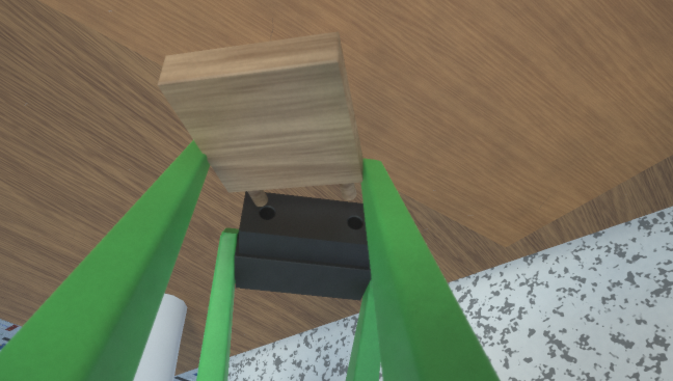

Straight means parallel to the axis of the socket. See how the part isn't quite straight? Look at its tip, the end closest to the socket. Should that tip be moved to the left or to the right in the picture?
Left
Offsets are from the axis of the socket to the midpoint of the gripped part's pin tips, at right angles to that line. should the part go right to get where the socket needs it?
yes
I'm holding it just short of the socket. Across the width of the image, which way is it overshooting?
To the left.
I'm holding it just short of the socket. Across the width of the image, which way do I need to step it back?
To the right.
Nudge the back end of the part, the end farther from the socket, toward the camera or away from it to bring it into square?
Away from it
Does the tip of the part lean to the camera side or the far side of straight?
It leans to the far side, by 7°.
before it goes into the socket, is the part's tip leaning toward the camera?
no
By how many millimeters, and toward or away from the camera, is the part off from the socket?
3.4 mm away from the camera.
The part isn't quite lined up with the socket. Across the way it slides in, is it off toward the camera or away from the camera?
away
